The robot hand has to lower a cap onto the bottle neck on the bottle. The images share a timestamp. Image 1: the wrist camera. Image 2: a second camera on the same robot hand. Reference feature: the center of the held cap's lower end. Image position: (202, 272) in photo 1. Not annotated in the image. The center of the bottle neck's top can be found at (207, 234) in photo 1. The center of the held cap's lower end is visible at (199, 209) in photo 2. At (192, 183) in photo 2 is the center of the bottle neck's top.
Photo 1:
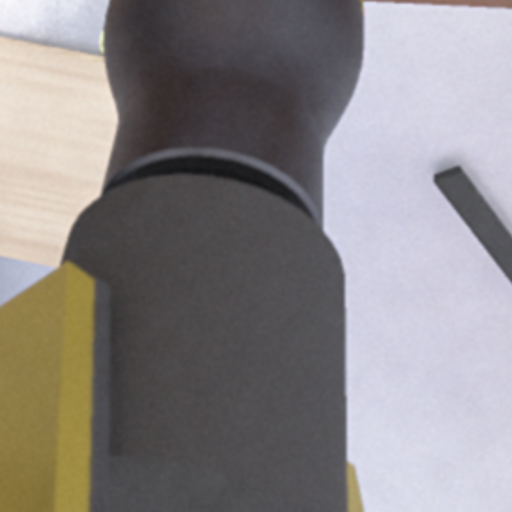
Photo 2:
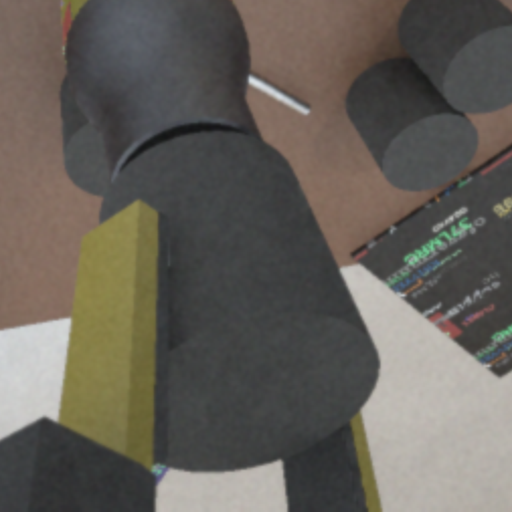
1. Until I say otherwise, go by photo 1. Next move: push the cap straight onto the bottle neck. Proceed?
Yes. It's lined up and straight, so push it straight on.
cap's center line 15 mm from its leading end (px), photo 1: (186, 388)
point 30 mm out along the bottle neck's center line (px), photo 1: (177, 473)
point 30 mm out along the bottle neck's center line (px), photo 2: (236, 344)
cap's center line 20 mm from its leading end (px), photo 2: (230, 316)
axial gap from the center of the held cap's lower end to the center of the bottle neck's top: 0.58 cm
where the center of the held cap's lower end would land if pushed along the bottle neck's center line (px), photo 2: (193, 183)
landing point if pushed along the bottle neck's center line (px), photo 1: (207, 234)
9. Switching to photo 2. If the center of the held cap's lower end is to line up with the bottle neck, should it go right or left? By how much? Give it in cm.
0.00 cm
